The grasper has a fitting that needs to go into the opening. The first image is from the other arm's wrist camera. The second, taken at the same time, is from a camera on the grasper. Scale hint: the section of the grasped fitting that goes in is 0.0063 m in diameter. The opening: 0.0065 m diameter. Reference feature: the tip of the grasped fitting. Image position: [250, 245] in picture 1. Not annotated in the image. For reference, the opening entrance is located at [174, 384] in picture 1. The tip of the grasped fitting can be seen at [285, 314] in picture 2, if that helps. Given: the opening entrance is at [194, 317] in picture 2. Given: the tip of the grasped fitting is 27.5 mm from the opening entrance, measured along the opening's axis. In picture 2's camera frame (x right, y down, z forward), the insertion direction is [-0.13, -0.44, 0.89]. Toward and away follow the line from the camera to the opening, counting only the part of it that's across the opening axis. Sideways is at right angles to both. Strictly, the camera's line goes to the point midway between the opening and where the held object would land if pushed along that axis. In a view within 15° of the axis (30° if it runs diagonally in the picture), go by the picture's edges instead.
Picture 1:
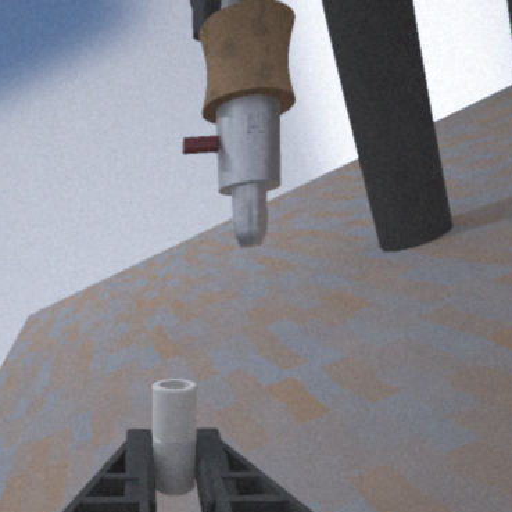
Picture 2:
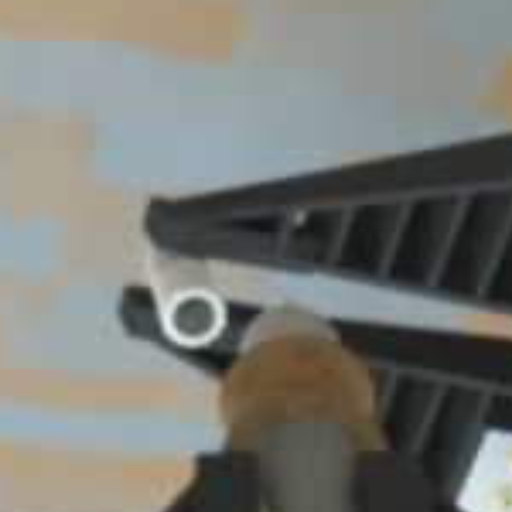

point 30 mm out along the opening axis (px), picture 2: [228, 414]
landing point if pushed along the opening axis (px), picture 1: [242, 388]
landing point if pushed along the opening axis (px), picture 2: [245, 237]
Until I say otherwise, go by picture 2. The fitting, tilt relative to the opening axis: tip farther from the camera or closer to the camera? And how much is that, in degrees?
farther, 3.6 degrees
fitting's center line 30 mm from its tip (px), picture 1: [246, 69]
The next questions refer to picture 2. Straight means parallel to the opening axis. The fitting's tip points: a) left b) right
b
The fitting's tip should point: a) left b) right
a
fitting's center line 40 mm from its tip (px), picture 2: [306, 486]
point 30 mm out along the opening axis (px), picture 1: [176, 233]
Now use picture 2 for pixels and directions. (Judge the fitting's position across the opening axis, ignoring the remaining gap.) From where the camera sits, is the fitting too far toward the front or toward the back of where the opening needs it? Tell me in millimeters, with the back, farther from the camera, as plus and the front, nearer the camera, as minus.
-8 mm
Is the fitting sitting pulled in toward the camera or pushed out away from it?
Pulled in toward the camera, 8 mm.
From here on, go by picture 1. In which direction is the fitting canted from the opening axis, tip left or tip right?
right
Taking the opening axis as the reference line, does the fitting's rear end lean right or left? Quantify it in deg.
left, 3.6 degrees
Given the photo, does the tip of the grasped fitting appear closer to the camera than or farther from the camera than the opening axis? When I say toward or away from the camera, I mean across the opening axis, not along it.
closer
